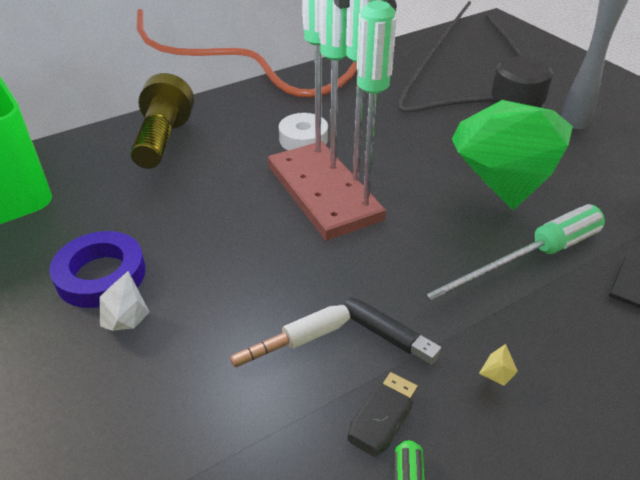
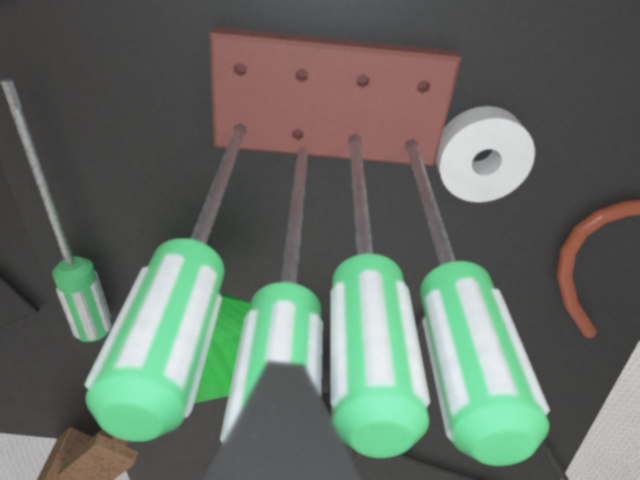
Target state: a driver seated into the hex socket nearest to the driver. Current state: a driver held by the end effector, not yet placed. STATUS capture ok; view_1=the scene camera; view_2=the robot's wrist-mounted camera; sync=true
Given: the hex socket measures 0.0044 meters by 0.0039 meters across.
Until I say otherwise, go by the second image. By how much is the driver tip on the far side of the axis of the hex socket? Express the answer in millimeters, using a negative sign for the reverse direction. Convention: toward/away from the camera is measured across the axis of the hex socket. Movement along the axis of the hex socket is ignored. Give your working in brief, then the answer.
The second image: leading end at (302, 151), hex socket at (297, 135)
The first image: leading end at (355, 179), hex socket at (348, 184)
Let g be the gap along the axis, d the offset away from the second image's camera, and s the offset to the right in the second image
s ≈ 2.7 mm
In the second image it looks 5.8 mm out along the axis: 0.41 g + 0.91 d - 0.02 s = 5.8
In the first image it looks 3.3 mm out along the axis: 0.8 g + 0.28 d + 0.54 s = 3.3
Solving: g = 0.1 mm, d = 6.4 mm
So: 6.4
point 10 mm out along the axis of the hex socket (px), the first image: (349, 171)
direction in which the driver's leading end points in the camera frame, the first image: [0.00, 0.74, 0.67]
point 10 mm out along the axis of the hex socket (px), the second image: (296, 146)
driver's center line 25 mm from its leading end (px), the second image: (299, 184)
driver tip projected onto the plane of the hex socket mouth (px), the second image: (302, 151)
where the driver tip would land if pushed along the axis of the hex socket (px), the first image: (355, 179)
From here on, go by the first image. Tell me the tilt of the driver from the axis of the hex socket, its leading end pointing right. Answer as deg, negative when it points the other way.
0
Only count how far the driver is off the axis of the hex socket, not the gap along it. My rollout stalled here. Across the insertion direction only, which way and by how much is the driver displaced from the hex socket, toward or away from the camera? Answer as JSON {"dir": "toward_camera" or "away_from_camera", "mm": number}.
{"dir": "away_from_camera", "mm": 5.4}
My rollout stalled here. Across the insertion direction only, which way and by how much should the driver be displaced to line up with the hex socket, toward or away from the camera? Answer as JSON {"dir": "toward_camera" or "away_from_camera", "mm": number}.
{"dir": "toward_camera", "mm": 5.4}
